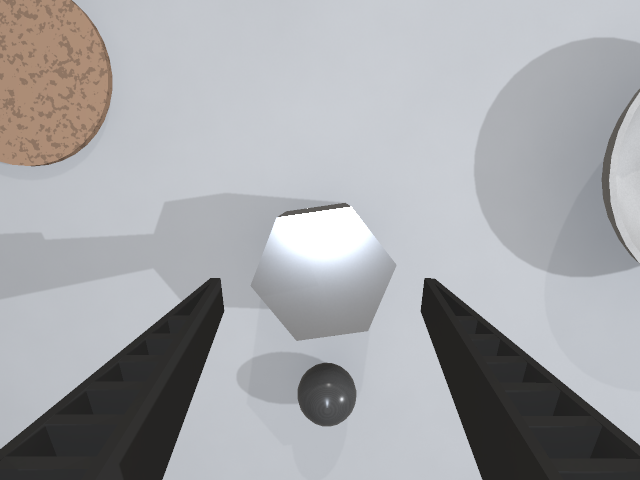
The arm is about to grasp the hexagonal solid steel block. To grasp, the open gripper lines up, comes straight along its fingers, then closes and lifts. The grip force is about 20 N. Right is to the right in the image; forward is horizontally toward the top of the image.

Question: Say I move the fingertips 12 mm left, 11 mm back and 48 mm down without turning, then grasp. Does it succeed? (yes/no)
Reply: no

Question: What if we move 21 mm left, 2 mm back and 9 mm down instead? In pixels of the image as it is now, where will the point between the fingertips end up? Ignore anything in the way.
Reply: (265, 293)

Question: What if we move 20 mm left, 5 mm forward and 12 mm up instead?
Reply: (261, 289)

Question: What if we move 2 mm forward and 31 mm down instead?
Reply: (322, 270)
